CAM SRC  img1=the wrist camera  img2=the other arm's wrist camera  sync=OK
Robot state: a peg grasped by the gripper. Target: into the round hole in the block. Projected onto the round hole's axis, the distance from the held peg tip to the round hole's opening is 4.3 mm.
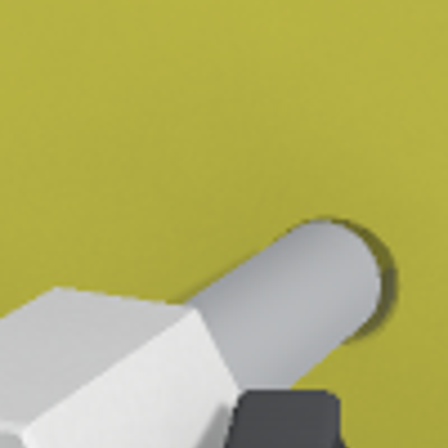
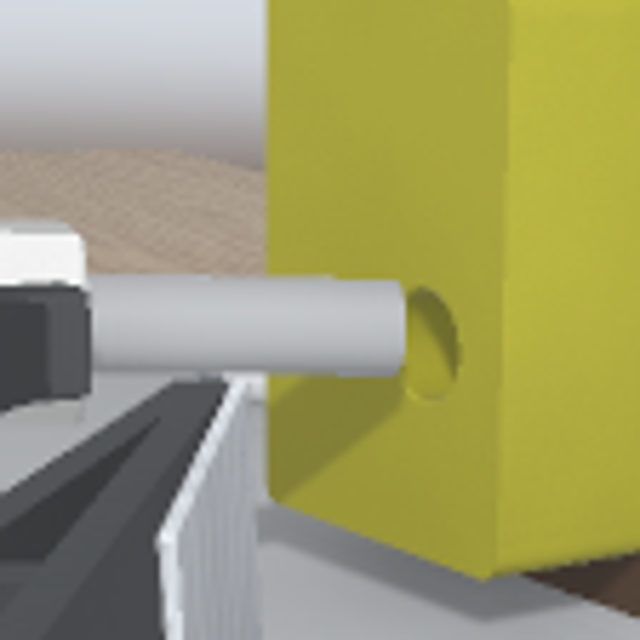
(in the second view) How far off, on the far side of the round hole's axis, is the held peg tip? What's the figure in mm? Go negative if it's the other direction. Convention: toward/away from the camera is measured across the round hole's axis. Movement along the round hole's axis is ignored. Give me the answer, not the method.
-1
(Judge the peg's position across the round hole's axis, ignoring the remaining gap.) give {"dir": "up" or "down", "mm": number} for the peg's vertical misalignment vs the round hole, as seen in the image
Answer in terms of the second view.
{"dir": "up", "mm": 2}
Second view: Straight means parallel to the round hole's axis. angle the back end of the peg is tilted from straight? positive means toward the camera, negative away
-19°
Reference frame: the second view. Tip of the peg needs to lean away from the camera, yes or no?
Yes
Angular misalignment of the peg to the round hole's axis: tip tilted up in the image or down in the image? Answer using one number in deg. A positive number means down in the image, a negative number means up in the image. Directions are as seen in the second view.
+6
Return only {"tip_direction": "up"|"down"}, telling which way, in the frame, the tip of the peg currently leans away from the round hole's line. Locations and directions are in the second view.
{"tip_direction": "down"}
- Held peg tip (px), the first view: (326, 278)
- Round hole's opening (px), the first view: (328, 285)
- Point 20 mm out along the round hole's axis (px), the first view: (310, 375)
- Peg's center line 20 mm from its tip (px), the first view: (226, 354)
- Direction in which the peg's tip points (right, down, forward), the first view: [0.34, -0.12, 0.93]
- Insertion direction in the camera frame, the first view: [0.00, -0.17, 0.98]
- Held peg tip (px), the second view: (393, 328)
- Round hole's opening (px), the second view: (423, 346)
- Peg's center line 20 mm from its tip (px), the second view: (217, 325)
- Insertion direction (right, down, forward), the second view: [0.77, -0.13, 0.62]
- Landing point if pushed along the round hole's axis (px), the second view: (424, 325)
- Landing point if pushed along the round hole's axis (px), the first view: (329, 261)
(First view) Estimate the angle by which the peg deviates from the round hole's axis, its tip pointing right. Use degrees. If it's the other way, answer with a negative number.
+20
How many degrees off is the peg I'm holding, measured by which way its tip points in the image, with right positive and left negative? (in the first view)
20°
